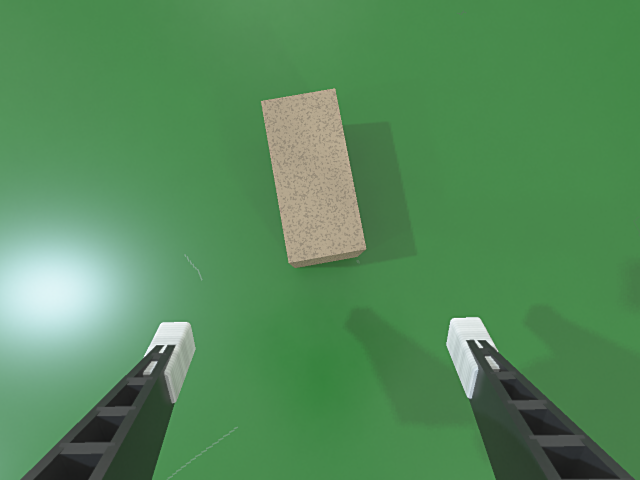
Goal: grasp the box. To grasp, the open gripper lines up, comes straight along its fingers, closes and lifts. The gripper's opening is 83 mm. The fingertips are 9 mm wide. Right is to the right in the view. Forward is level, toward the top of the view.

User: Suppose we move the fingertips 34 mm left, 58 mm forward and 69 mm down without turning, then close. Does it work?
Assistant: No
